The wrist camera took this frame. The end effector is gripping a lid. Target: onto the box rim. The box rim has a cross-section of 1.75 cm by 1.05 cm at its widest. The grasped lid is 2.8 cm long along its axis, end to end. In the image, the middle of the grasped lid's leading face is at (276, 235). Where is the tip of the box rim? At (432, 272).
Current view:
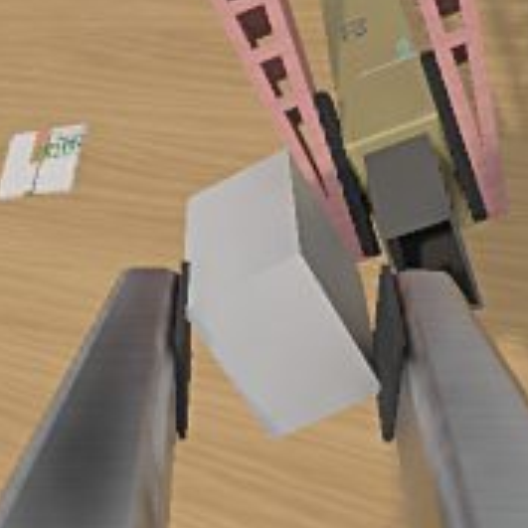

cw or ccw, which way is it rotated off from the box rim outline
ccw
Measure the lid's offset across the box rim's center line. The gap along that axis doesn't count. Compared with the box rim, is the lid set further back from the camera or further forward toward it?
Further forward
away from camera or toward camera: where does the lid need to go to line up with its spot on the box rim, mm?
away from camera, 10.7 mm
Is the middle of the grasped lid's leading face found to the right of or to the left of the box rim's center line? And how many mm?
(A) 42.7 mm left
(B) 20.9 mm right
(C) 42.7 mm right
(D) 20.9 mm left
D
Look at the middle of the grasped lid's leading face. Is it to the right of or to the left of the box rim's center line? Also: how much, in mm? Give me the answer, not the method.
left, 20.9 mm
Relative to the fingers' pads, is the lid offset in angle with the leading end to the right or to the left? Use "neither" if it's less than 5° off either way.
neither
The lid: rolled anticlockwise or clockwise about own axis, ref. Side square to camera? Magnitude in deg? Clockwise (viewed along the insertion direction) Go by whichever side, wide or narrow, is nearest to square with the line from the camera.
anticlockwise, 24°
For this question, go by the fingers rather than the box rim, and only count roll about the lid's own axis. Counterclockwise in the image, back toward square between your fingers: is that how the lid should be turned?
No
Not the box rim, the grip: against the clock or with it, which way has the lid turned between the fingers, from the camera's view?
against
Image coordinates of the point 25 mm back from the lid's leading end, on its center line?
(284, 337)
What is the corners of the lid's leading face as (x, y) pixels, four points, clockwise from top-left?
(187, 197), (287, 146), (360, 272), (265, 316)
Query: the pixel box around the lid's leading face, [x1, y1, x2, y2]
[187, 146, 360, 316]
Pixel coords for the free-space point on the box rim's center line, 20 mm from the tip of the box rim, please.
(454, 357)
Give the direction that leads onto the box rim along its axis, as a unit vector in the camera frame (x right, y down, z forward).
[0.01, -0.60, 0.80]
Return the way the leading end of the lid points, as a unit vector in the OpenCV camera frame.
[0.00, -0.57, 0.82]
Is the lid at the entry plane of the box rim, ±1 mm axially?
yes
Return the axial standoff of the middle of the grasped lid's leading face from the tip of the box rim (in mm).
0.6 mm
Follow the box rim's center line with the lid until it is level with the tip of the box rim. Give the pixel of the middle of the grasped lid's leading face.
(275, 233)
